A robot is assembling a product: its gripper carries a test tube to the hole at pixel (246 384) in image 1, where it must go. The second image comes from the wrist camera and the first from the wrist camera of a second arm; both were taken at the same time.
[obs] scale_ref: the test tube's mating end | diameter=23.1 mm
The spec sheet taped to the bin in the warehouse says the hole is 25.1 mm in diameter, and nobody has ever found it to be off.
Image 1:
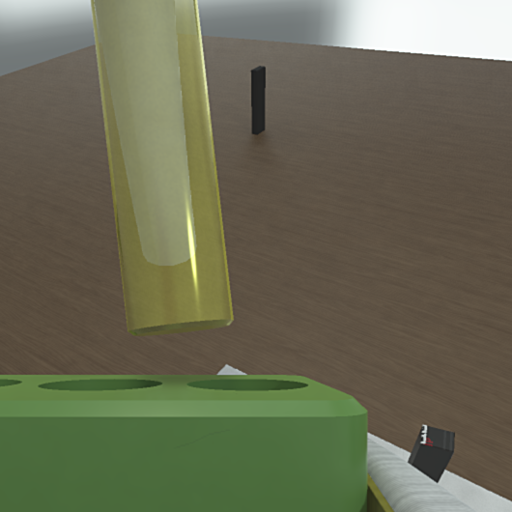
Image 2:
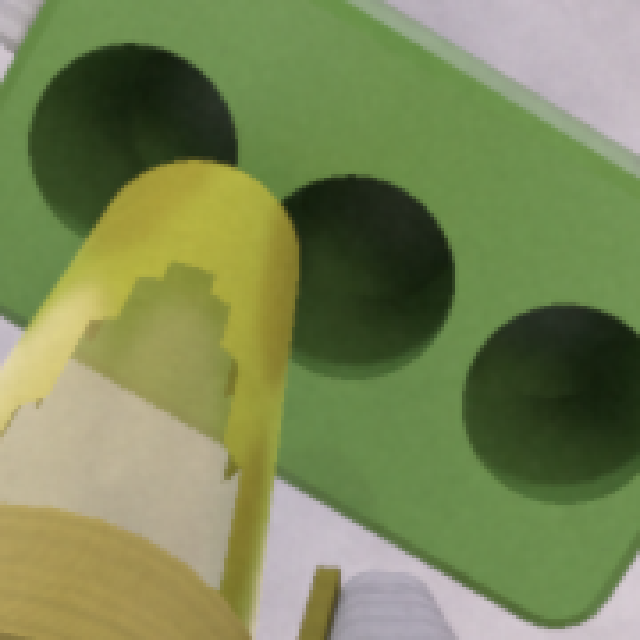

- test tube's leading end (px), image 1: (181, 330)
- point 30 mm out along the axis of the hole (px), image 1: (247, 239)
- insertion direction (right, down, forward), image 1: [0.00, 1.00, 0.02]
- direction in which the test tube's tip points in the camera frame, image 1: [0.11, 0.99, 0.00]
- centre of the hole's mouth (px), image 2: (133, 149)
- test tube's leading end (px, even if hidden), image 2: (197, 259)
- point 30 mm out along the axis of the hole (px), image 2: (70, 177)
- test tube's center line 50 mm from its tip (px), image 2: (147, 394)
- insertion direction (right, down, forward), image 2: [0.02, -0.17, 0.98]
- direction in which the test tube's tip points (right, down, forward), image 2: [-0.06, -0.25, 0.97]
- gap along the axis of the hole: 11.2 mm
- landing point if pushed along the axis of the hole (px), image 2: (214, 244)
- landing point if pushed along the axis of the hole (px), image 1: (181, 381)

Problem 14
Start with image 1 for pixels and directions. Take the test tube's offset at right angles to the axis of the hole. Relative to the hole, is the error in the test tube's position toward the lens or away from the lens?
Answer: Away from the lens

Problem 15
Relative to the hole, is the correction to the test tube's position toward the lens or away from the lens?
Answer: Toward the lens

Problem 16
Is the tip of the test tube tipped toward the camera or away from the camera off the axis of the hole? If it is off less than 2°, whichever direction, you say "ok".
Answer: ok

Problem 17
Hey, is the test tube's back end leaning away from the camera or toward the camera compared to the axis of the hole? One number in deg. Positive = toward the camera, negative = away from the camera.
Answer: -1

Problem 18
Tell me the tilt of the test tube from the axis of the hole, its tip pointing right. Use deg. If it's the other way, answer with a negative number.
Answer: 6

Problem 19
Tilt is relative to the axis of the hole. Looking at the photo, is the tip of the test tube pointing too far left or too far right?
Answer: It's pointing too far right.

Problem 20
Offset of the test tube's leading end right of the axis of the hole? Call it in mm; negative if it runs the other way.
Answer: -13.9

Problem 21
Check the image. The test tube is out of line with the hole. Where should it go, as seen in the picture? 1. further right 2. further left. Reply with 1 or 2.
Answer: 1

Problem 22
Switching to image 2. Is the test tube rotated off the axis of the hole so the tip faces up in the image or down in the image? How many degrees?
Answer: up, 4°

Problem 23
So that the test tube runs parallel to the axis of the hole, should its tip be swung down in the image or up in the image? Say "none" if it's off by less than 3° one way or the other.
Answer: down
